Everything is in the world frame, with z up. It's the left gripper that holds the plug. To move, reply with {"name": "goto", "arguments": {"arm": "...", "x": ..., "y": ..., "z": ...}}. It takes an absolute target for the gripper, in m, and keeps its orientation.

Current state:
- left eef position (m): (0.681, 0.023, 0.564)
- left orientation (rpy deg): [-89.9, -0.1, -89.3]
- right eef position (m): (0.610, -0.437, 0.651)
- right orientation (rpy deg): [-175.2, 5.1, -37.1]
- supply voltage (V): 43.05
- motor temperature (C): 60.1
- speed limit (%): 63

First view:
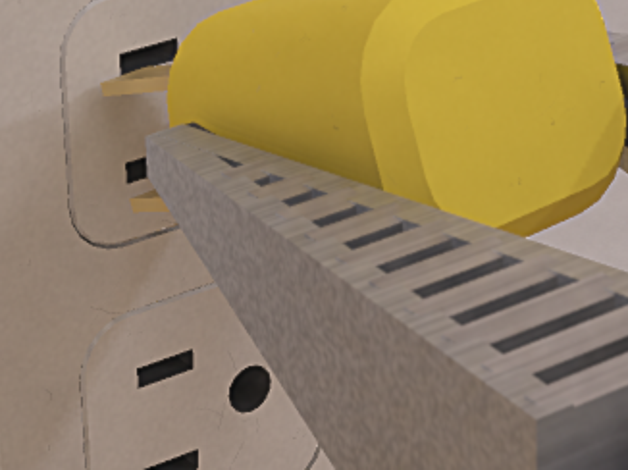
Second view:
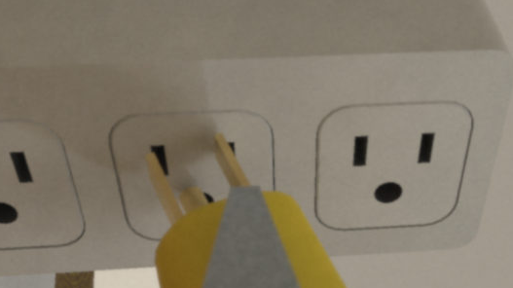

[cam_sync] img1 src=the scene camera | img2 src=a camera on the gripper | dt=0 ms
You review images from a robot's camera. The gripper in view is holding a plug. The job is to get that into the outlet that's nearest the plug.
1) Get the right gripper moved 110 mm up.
{"name": "goto", "arguments": {"arm": "right", "x": 0.610, "y": -0.437, "z": 0.761}}
